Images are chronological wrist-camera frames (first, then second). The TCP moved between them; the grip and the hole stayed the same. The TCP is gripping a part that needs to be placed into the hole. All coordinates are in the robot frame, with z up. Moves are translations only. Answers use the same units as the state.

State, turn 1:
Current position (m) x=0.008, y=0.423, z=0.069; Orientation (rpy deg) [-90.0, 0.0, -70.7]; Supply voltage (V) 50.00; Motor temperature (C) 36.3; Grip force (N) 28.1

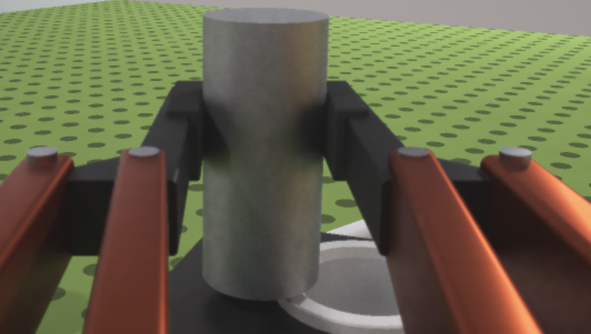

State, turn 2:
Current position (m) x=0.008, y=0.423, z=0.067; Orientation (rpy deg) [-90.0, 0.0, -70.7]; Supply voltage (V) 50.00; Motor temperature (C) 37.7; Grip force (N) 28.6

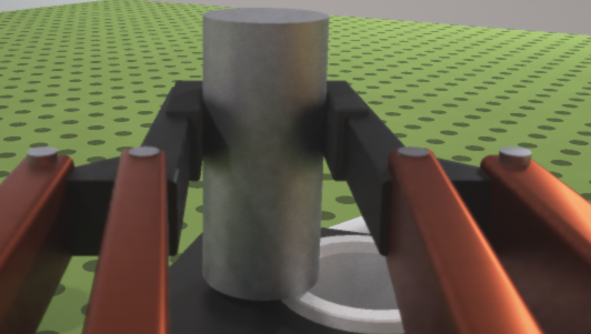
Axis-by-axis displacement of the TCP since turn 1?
x=0.000, y=0.000, z=-0.002
